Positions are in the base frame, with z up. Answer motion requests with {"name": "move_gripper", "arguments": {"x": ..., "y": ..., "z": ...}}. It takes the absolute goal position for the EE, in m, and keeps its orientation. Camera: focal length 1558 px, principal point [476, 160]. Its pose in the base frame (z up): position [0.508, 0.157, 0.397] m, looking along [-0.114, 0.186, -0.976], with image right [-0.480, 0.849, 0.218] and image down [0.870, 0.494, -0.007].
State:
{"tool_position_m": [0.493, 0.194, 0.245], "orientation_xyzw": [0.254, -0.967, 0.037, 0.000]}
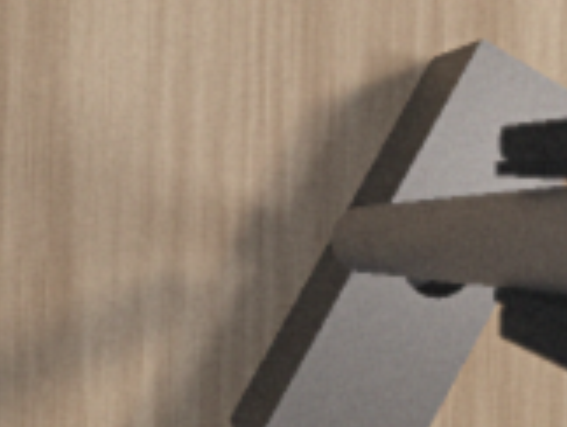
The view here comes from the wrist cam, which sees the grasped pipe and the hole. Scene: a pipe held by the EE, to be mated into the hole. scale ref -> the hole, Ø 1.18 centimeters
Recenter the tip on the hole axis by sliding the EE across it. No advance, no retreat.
{"name": "move_gripper", "arguments": {"x": 0.490, "y": 0.207, "z": 0.245}}
